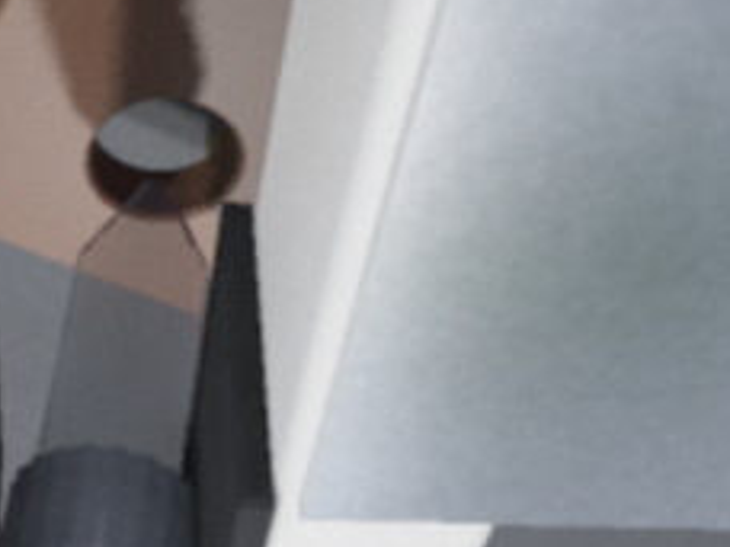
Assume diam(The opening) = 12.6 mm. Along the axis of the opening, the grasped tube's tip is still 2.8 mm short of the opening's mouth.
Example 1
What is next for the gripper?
Swing the grasped tube's back end 8° to the right, pivoting on its tip. Move the grasped tube 1 mm to the right. Then slide it straight in.
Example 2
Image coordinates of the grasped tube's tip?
[156, 192]
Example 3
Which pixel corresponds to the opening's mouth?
[164, 163]
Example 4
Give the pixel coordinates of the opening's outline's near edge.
[163, 103]
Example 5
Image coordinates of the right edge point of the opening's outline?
[240, 159]
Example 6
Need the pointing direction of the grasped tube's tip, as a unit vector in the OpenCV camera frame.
[0.15, -0.81, 0.57]
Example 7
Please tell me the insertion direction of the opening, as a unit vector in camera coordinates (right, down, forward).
[0.01, -0.82, 0.57]
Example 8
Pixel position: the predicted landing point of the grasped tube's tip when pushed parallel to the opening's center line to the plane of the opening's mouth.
[155, 169]
